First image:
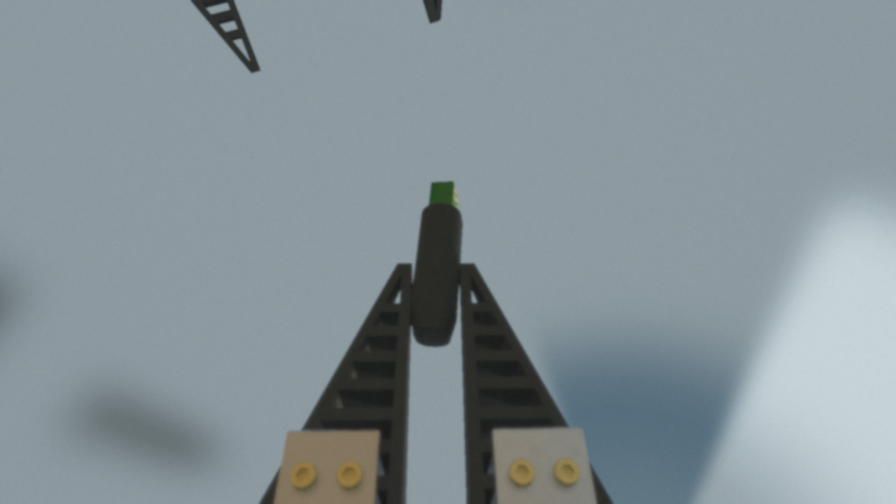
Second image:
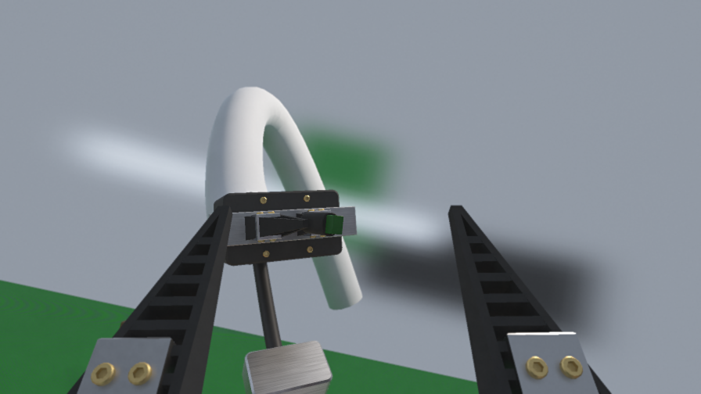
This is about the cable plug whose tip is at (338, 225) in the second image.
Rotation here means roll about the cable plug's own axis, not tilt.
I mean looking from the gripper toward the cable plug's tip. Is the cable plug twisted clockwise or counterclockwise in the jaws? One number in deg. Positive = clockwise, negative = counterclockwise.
-9

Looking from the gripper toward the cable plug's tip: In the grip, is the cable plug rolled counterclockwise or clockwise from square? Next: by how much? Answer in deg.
counterclockwise, 9°
